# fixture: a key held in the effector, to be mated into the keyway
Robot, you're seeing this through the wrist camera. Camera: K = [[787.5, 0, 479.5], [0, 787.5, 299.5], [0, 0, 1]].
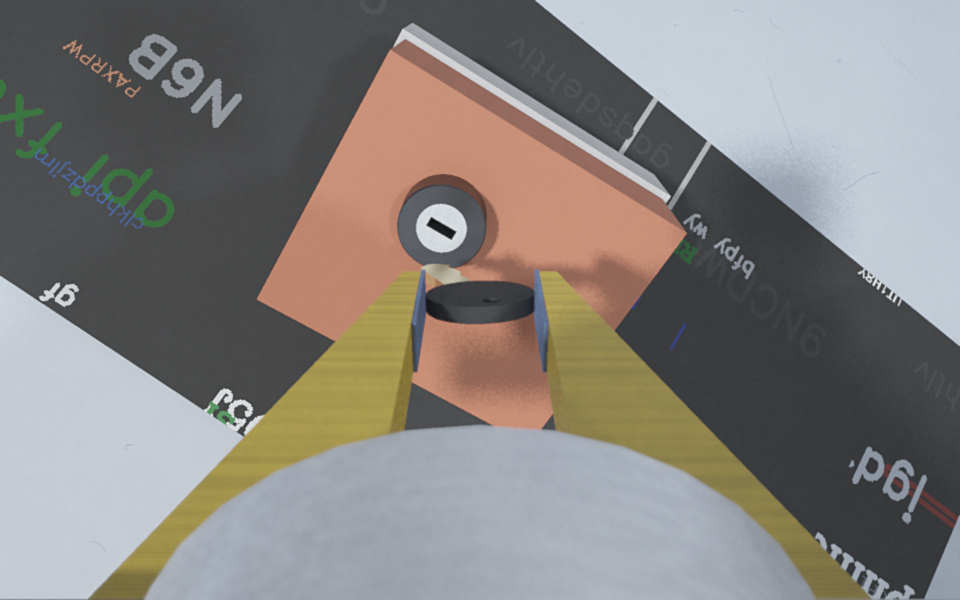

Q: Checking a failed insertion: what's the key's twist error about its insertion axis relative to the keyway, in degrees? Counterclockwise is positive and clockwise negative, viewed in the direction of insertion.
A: 31°

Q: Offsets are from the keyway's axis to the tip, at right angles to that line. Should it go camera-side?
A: Yes.

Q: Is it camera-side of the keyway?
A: No.

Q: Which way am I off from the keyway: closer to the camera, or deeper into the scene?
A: Deeper into the scene.

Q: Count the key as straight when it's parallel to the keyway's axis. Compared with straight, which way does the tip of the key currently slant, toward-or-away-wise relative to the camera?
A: Away from the camera

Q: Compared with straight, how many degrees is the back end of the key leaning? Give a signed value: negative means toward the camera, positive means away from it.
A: -13°

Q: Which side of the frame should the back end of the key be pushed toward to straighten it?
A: Left

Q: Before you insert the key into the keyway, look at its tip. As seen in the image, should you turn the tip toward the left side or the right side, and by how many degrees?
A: The right side, 19 degrees
